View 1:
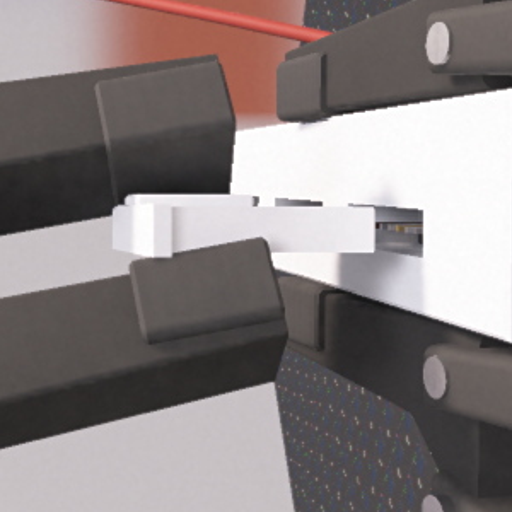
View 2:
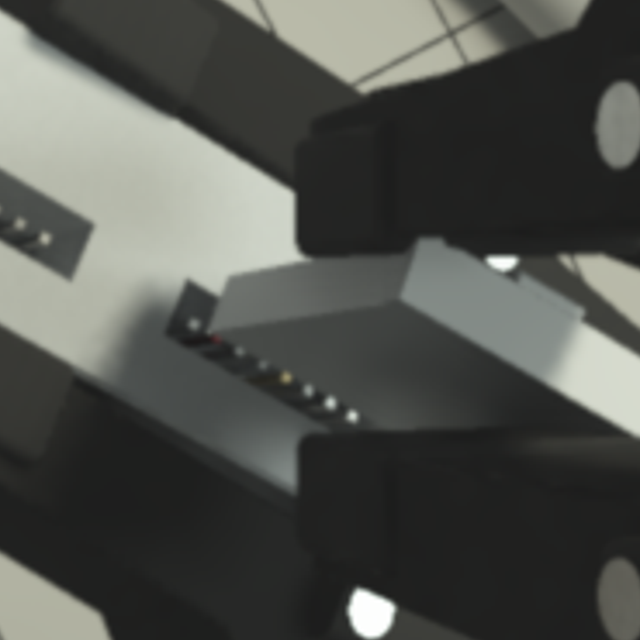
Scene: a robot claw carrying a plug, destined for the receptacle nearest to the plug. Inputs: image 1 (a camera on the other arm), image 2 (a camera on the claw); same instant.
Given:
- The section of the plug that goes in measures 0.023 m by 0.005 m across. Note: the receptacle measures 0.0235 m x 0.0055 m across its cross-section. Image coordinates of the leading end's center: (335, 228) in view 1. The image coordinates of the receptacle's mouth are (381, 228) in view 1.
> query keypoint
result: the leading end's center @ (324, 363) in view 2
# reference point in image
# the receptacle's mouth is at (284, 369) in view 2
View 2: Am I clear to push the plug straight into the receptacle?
No. Twist the plug 2° clockwise, as seen from its rear end. Then guide it straight in.
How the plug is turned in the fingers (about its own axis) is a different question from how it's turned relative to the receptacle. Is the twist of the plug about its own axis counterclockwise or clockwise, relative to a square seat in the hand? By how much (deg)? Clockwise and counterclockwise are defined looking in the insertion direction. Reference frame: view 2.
Clockwise, 26°
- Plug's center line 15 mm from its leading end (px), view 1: (216, 228)
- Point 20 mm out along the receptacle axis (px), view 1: (223, 228)
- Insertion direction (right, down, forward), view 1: [0.99, 0.00, 0.17]
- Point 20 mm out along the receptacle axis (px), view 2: (430, 347)
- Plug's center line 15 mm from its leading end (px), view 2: (443, 349)
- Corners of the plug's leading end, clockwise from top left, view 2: (225, 275), (436, 393), (419, 447), (206, 331)
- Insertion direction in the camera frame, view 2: [-0.44, 0.09, 0.89]
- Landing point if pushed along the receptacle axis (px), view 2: (284, 369)
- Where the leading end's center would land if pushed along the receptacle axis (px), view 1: (381, 228)
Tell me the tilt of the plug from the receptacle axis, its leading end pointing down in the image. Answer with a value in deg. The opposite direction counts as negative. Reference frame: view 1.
0
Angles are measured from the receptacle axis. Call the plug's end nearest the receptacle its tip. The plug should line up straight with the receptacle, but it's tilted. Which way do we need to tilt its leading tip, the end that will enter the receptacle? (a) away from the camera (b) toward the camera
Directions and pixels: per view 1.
b
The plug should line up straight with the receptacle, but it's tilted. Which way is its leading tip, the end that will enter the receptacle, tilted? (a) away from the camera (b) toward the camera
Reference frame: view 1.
a
